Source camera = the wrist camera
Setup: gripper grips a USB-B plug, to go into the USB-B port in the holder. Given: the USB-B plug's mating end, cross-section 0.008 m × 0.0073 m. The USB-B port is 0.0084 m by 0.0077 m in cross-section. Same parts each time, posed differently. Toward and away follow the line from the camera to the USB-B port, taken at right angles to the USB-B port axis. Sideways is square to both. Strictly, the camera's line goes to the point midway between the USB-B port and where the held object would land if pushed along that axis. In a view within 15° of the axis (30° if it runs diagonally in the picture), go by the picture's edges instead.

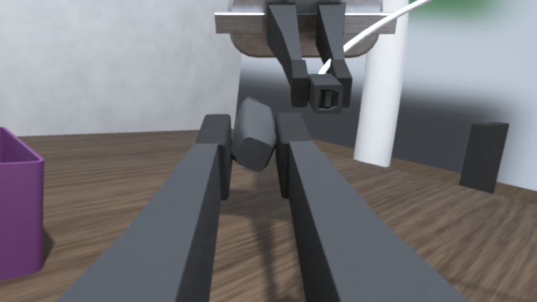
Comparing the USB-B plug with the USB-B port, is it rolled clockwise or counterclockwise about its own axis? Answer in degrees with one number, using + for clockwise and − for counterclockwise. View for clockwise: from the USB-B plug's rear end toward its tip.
24

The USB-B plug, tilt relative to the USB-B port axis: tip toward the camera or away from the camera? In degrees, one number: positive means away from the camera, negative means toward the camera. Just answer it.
3

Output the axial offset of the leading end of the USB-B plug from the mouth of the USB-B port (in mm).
12.7 mm

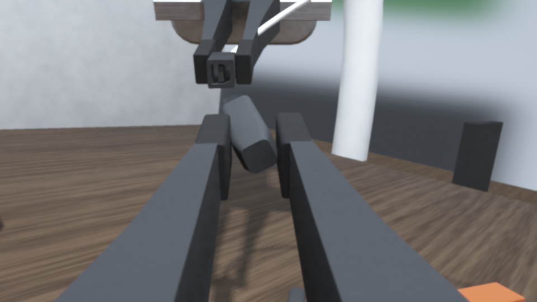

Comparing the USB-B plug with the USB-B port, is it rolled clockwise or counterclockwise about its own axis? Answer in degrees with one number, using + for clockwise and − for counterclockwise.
-24

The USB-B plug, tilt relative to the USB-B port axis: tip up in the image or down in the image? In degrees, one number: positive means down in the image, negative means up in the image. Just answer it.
0

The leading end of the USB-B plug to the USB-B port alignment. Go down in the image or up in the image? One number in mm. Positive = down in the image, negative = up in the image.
-6.4

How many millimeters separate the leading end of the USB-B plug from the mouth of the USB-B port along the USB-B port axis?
Can't tell exactly when looking along the axis: about 17 to 36 mm. A side view would settle it.

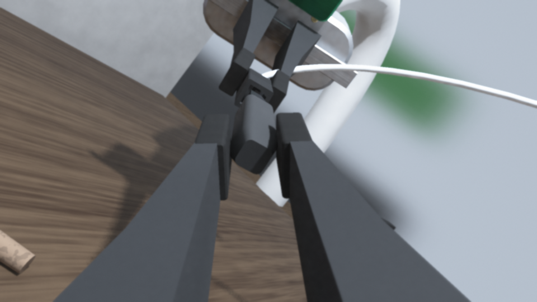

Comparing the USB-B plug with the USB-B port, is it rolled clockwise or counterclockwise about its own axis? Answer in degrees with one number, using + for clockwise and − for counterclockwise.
0

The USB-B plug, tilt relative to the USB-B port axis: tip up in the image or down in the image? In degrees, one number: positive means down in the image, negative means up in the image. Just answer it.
0

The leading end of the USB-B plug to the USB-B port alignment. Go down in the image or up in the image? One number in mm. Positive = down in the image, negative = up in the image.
0.0

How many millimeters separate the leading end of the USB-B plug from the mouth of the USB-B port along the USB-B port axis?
Can't tell exactly when looking along the axis: about 0 to 17 mm. A side view would settle it.

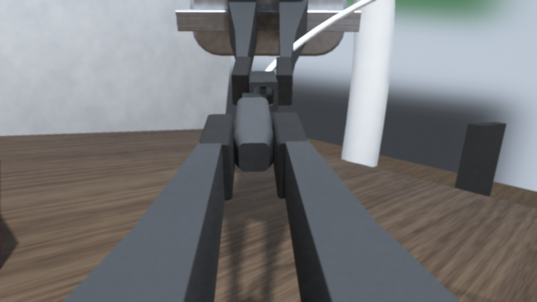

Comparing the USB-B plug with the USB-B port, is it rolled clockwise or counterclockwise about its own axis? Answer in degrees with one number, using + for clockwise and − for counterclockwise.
0

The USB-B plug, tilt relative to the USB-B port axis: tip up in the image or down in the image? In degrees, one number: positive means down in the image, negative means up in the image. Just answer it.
0

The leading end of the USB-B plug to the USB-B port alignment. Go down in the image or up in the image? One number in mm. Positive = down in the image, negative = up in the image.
0.1

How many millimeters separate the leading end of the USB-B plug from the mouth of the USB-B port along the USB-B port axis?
Can't tell exactly when looking along the axis: about 2 to 20 mm. A side view would settle it.

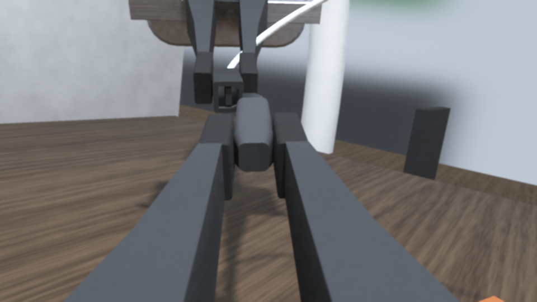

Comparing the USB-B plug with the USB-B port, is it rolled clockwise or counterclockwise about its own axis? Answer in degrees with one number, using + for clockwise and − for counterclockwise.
-2

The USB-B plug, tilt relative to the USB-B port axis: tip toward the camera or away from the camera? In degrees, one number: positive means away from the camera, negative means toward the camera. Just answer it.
4

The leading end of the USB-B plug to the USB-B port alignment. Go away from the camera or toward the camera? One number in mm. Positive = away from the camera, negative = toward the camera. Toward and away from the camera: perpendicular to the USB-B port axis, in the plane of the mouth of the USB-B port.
-3.5

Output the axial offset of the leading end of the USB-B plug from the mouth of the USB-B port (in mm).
4.6 mm

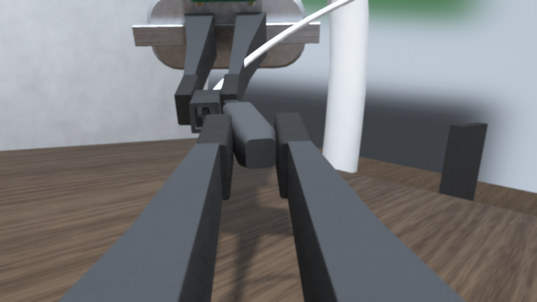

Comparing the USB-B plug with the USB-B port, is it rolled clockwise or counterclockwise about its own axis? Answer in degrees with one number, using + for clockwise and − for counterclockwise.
1

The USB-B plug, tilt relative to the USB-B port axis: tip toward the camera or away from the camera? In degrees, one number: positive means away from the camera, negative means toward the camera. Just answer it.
4

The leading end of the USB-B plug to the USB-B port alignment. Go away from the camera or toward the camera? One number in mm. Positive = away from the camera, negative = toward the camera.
5.8

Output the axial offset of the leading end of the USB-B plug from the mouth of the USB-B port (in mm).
5.1 mm

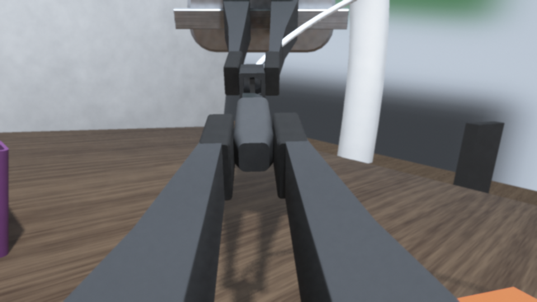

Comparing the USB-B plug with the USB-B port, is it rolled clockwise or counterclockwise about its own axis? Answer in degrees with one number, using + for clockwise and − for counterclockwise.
0

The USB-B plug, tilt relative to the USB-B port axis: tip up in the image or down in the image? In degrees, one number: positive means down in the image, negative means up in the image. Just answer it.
0

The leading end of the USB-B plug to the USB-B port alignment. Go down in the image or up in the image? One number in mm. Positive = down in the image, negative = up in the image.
0.0

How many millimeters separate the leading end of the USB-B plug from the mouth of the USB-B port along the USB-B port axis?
Can't tell exactly when looking along the axis: about 20 to 39 mm. A side view would settle it.

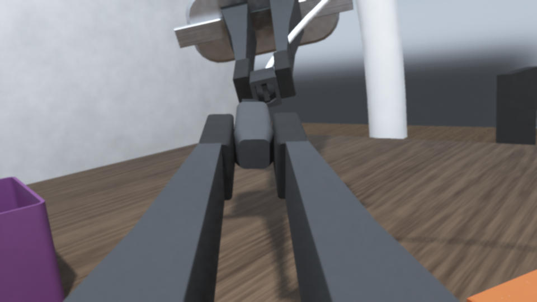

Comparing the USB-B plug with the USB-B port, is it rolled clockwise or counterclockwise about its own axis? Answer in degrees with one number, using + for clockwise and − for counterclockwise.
13

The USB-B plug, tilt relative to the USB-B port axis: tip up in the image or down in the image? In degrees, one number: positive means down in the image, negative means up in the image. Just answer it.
3

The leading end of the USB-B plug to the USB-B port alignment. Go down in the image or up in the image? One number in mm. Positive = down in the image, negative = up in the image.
-1.9

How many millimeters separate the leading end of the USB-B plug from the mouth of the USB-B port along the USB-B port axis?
Can't tell exactly when looking along the axis: about 9 to 27 mm. A side view would settle it.
